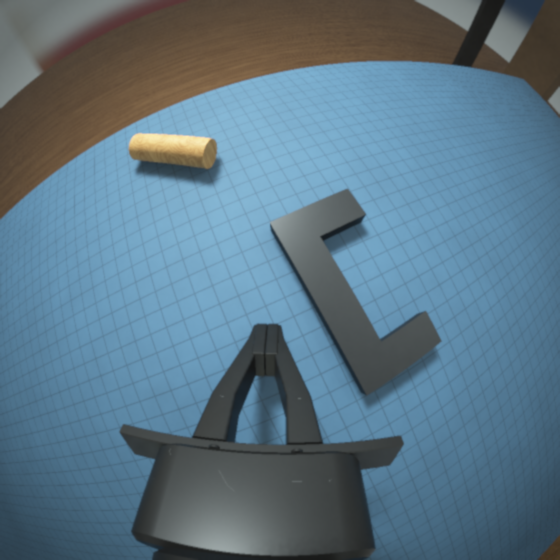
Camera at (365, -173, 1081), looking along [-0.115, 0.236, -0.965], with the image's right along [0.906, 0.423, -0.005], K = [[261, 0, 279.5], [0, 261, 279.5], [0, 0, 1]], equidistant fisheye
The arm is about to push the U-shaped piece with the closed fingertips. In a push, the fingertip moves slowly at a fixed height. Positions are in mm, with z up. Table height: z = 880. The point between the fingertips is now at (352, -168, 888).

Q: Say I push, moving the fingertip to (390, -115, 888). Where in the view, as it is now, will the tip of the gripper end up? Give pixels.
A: (342, 292)

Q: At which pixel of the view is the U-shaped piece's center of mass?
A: (348, 289)

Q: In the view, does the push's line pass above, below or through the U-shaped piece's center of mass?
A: Through it

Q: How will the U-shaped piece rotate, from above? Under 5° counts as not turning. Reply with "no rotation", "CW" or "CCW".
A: no rotation
